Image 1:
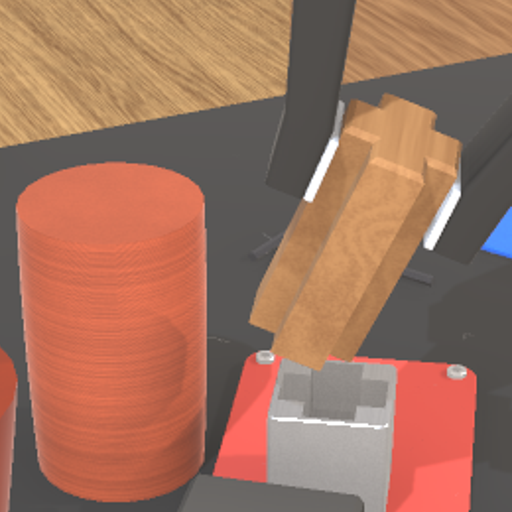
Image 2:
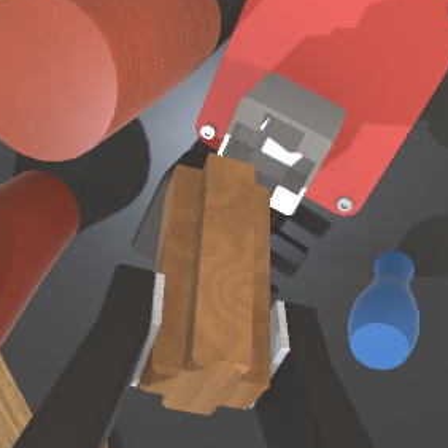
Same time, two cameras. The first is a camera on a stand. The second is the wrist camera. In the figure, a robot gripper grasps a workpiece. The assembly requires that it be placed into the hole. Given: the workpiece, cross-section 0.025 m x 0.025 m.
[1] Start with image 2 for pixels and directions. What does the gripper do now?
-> Tilt the workpiece's rear end 16 degrees to the left and 18 degrees toward the top of the picture, pivoting on its tip. Move the workpiece 9 mm to the right and 2 mm toward the top of the picture. Then slide it straight in.
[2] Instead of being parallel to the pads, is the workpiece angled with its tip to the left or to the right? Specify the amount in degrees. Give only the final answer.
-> 0 degrees
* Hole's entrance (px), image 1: [333, 390]
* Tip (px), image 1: [301, 329]
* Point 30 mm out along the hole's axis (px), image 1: [337, 278]
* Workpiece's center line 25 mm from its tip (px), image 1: [342, 252]
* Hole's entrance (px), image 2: [267, 158]
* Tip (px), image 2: [217, 188]
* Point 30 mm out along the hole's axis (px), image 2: [235, 205]
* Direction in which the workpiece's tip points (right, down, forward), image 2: [0.06, -0.85, 0.53]
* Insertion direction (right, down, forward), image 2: [0.34, -0.61, 0.72]
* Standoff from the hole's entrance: 19 mm
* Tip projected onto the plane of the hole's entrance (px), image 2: [238, 160]
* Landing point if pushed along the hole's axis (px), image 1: [300, 399]
